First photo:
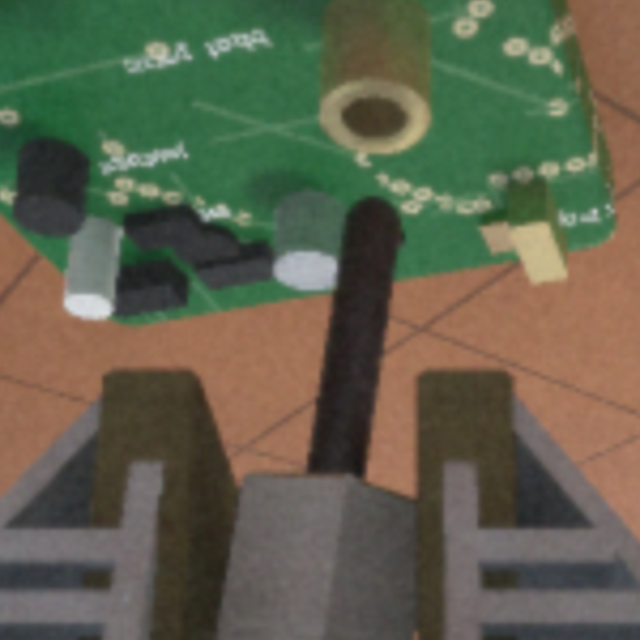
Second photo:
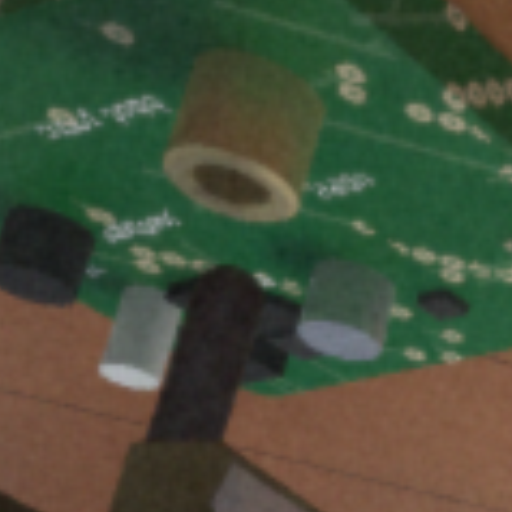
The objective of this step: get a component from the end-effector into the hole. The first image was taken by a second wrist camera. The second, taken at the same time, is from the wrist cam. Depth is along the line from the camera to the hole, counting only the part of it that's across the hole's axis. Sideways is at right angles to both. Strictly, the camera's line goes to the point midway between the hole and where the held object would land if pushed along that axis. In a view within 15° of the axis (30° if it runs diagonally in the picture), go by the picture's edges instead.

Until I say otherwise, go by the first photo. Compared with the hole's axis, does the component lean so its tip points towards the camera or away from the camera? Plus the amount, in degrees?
8° towards
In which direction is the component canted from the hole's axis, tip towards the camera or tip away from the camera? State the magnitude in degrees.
8° towards
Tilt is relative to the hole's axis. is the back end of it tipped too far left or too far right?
left
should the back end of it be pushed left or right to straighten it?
right
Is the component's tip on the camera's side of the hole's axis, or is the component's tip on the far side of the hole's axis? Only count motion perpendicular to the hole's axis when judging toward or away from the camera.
far side
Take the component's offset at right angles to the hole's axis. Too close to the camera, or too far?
Too far.
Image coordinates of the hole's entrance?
(374, 122)
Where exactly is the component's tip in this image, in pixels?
(376, 200)
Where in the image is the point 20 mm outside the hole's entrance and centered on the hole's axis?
(370, 379)
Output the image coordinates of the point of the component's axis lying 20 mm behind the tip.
(335, 473)
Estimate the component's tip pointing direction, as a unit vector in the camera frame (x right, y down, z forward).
[0.13, -0.97, 0.22]
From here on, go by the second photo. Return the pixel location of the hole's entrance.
(230, 189)
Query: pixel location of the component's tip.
(238, 268)
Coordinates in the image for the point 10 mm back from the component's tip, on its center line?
(195, 403)
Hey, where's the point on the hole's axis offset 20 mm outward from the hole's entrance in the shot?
(151, 451)
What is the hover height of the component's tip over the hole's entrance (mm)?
4.7
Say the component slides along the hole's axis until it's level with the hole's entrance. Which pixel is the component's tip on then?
(254, 212)
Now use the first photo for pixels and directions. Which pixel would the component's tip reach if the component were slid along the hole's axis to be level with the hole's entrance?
(377, 144)
